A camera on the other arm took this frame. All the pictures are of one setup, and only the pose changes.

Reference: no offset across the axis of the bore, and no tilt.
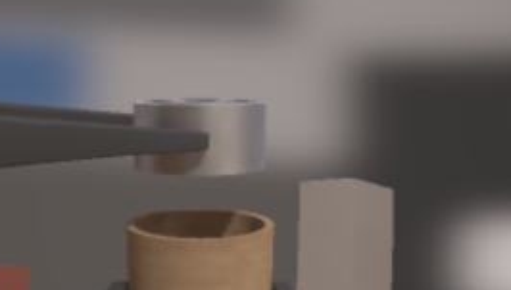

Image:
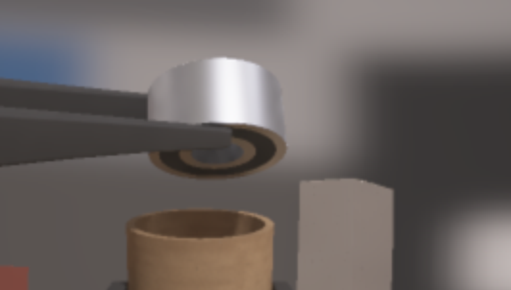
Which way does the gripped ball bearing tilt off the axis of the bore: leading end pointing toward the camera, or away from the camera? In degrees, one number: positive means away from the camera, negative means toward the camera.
-31.0

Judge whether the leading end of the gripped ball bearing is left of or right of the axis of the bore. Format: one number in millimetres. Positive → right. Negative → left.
4.3
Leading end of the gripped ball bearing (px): (217, 153)

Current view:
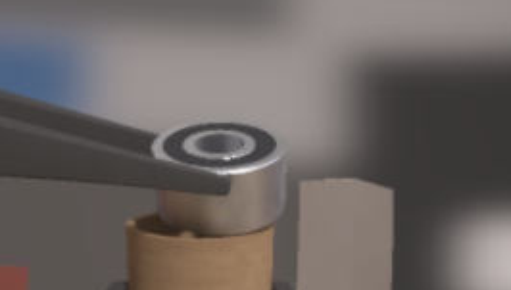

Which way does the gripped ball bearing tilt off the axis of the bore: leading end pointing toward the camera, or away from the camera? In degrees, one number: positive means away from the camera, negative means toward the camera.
17.5

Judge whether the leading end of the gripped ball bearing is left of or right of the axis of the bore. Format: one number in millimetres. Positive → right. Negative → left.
5.1
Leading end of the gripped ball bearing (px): (220, 202)
